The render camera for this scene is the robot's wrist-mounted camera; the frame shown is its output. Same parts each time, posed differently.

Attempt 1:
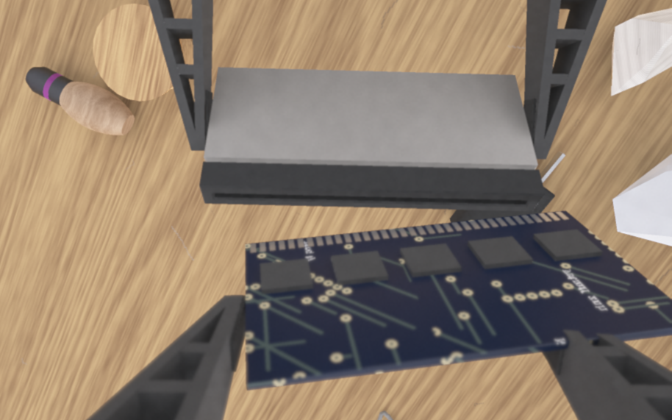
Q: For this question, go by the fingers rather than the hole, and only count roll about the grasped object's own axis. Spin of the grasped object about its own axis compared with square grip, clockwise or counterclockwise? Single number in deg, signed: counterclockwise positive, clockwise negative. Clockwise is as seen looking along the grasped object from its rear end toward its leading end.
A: 2.3
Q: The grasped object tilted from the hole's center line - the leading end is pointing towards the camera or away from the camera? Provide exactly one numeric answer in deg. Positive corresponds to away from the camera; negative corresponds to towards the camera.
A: 30.2

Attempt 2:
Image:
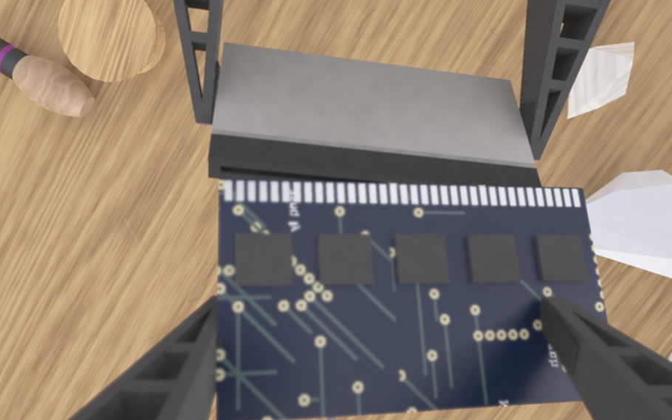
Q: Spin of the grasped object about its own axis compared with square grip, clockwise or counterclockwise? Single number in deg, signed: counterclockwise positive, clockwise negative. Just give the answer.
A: -12.2
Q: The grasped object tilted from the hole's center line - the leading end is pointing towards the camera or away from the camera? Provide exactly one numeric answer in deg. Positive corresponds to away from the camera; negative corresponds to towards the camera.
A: -17.8
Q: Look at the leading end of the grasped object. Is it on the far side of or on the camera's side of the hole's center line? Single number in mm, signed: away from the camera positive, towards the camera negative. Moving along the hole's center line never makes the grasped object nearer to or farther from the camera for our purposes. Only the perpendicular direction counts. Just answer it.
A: -16.8

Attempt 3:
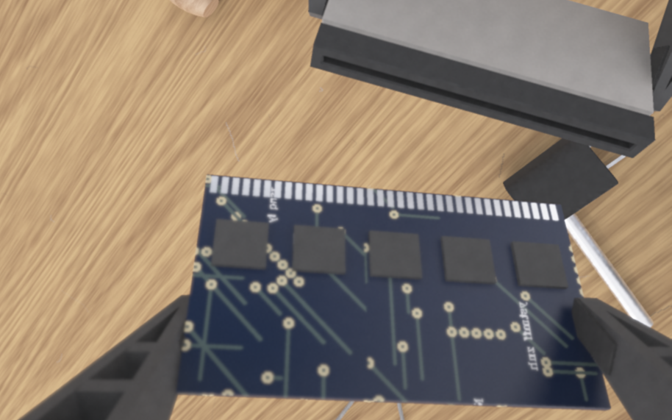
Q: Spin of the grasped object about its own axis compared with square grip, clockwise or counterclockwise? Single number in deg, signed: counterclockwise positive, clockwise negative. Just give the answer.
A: -8.8
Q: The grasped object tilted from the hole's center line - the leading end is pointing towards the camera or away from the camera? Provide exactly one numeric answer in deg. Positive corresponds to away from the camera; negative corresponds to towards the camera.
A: 0.0
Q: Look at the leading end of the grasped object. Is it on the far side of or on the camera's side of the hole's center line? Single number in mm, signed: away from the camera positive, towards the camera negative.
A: -3.6

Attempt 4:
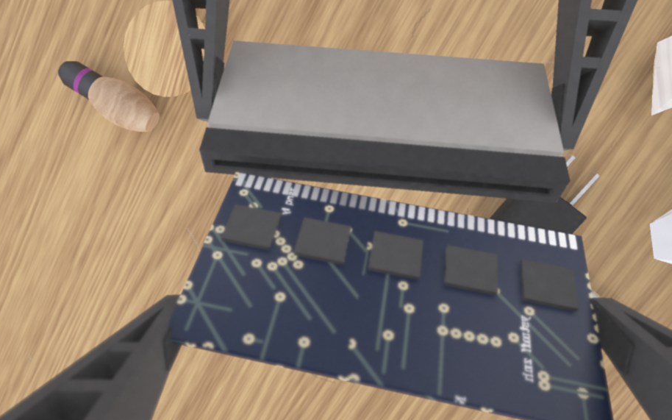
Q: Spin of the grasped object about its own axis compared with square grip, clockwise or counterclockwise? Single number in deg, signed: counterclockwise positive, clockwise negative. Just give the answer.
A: -3.9
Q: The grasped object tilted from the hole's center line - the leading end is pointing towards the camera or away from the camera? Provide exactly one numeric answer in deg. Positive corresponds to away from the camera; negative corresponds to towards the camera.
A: 7.5
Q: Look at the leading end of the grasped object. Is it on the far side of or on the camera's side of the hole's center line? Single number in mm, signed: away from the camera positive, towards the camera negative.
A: 0.9
